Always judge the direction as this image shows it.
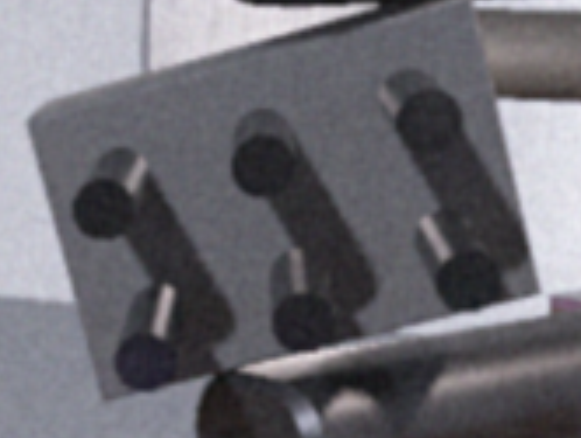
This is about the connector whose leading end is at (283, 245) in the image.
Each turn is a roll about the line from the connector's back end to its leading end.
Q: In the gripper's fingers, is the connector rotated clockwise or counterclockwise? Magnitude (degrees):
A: Counterclockwise, 16°
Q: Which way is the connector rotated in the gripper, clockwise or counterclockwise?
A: Counterclockwise
